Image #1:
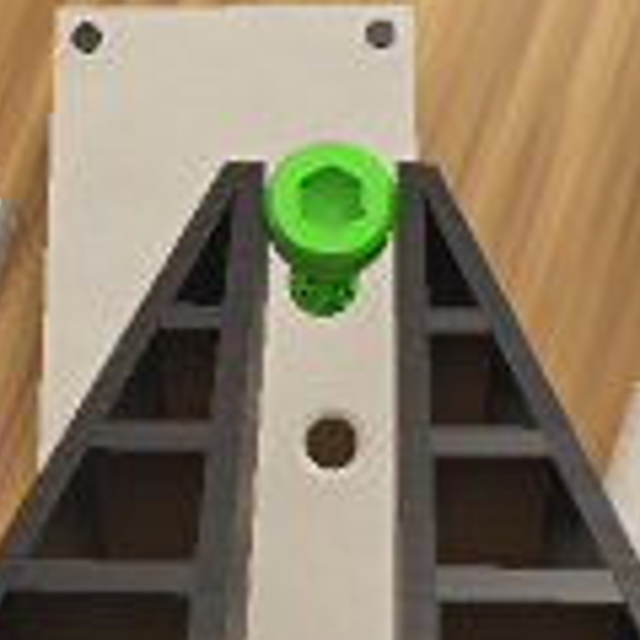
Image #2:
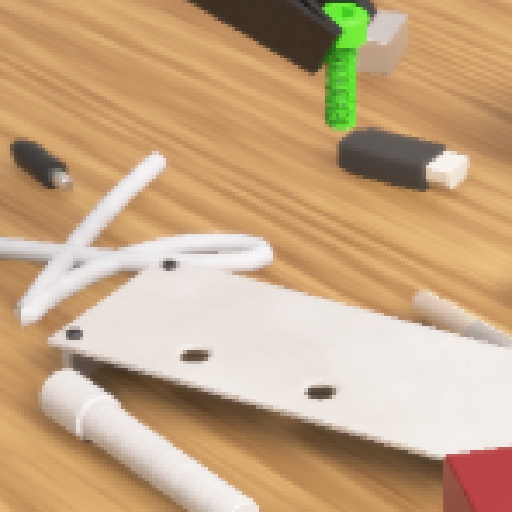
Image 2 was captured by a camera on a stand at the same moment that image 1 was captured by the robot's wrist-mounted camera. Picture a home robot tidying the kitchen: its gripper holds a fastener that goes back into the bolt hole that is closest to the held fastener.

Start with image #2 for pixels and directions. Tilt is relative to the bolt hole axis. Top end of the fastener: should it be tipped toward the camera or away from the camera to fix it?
away
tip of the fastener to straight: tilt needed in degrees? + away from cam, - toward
-4°
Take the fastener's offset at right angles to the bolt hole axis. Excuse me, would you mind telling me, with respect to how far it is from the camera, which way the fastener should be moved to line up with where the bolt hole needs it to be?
Farther from the camera
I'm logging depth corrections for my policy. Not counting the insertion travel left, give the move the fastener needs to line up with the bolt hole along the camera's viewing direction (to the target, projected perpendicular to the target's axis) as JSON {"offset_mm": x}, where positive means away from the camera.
{"offset_mm": 4.2}
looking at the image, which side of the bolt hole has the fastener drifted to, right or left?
right
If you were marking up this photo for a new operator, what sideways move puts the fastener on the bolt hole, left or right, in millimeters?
Left, 6.6 mm
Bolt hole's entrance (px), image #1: (331,442)
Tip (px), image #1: (323,284)
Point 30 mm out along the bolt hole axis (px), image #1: (328,416)
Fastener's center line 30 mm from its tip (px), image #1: (330,198)
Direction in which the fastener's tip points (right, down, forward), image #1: [-0.01, 0.32, 0.95]
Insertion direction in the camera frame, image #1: [0.03, 0.27, 0.96]
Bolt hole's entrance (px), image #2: (320,389)
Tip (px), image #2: (340,123)
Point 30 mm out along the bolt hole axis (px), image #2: (318,294)
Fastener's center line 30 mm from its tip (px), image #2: (342,12)
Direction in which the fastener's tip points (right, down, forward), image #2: [-0.07, 0.76, 0.64]
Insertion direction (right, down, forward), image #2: [-0.04, 0.80, 0.59]
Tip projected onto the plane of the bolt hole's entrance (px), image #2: (343,396)
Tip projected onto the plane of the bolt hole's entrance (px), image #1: (333,393)
